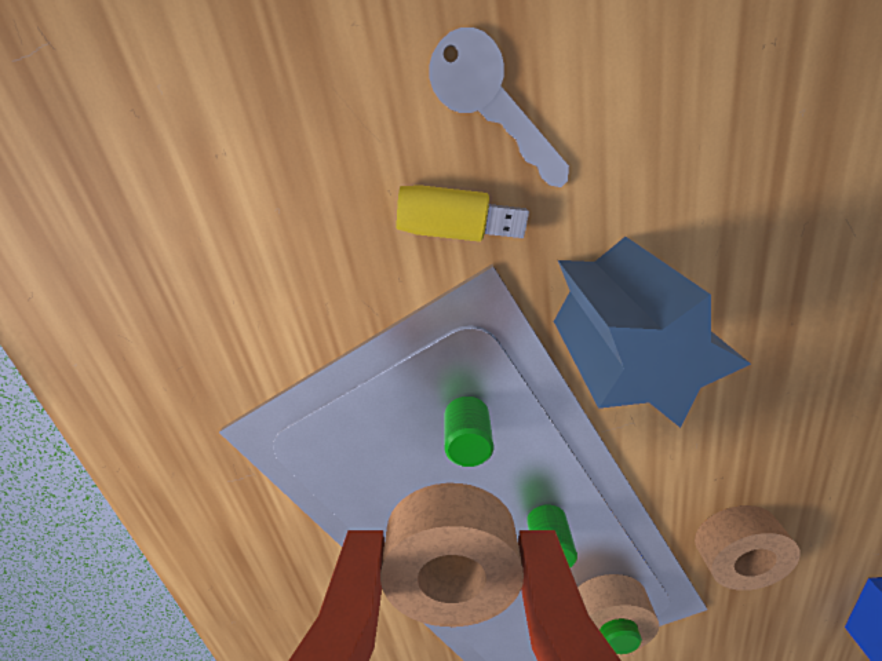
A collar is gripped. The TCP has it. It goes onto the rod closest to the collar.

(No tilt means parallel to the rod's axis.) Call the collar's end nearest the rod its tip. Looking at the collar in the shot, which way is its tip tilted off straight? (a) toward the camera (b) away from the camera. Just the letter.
b
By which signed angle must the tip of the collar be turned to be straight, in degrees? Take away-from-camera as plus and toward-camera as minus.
-3°
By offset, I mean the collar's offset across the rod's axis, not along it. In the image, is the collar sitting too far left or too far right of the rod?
Left
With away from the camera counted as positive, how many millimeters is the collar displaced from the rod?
3.3 mm
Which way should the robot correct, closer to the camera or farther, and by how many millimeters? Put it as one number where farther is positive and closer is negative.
-3.3 mm
